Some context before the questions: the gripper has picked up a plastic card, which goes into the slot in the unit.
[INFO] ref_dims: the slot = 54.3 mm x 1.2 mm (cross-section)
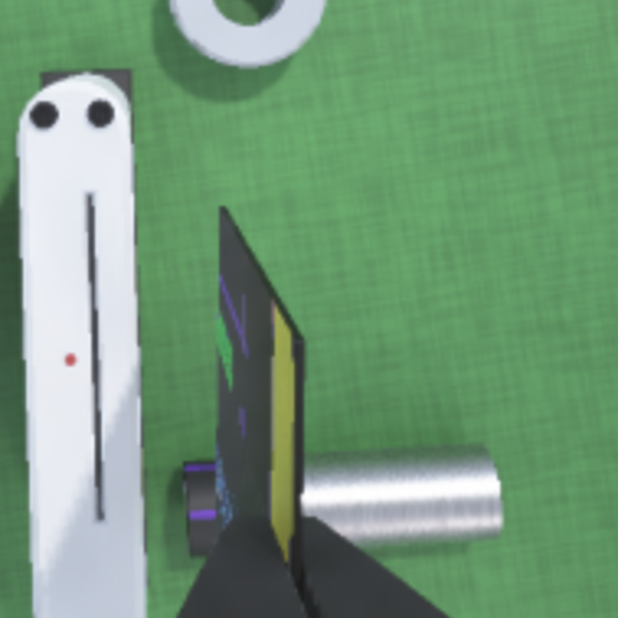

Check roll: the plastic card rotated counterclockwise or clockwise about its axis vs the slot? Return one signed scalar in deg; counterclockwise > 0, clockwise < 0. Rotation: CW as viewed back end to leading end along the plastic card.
-3

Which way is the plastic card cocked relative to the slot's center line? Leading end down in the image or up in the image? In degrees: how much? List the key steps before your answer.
Leading end at (220, 379)
50 mm back along its center line: (252, 501)
If it were straight, that would be at (252, 501)
The difference has a component of 0.0 px up in the image
At about 8.84 px/mm, that's 0.0 / 8.84 = 0.0 mm
Its back end leans asin(0.0 / 50) = 0° that way
Answer: 0°

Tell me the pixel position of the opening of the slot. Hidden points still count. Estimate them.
(95, 358)

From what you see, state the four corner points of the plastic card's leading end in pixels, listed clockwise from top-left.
(219, 214), (225, 214), (220, 544), (214, 544)

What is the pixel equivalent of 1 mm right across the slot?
6.0

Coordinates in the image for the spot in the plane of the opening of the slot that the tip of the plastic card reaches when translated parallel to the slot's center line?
(214, 358)

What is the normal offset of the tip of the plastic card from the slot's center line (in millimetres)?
19.8 mm
